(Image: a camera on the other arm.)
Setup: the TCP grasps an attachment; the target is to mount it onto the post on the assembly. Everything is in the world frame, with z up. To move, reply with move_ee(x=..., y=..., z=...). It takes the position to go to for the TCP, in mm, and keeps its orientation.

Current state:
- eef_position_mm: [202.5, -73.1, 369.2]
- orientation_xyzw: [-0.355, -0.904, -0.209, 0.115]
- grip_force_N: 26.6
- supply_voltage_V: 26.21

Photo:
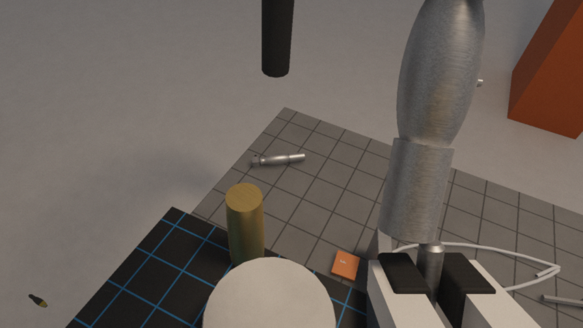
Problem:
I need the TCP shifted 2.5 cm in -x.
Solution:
move_ee(x=177.5, y=-73.1, z=369.2)
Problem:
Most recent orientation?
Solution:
[-0.355, -0.904, -0.209, 0.115]
